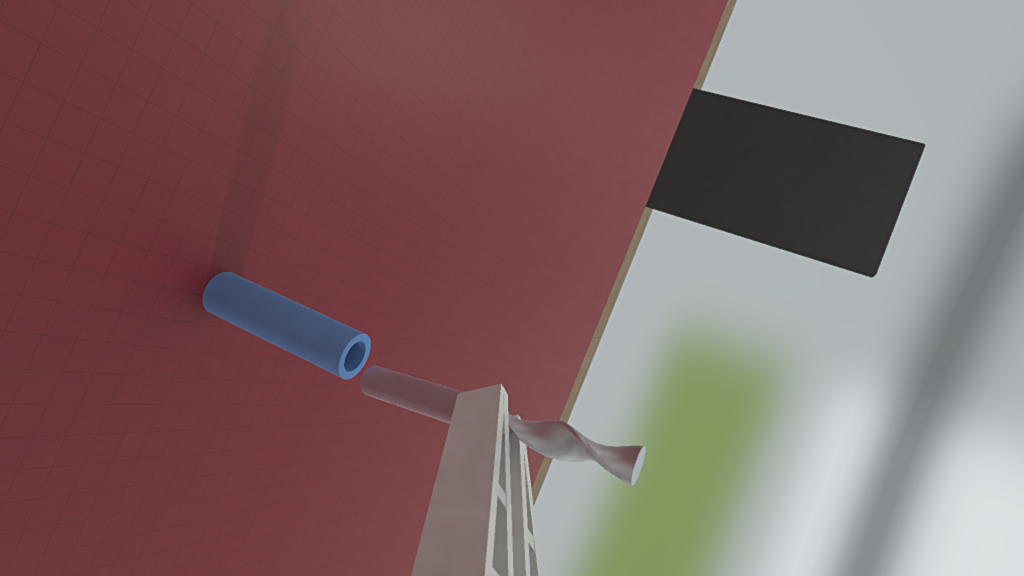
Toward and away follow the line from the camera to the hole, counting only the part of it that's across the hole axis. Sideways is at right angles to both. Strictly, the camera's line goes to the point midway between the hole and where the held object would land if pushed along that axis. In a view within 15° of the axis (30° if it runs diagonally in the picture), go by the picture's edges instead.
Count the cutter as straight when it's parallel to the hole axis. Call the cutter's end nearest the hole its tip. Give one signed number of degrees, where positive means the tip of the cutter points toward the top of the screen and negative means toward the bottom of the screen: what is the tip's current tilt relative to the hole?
-6
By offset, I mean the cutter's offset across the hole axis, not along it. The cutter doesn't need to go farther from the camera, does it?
Yes, it does.
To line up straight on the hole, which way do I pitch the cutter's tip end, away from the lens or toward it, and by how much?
Toward the lens, 18°
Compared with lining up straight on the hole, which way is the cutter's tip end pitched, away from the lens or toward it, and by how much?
Away from the lens, 18°
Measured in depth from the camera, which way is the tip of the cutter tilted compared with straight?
Away from the camera
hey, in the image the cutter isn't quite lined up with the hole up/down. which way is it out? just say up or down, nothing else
down
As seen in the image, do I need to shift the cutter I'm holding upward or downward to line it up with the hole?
upward
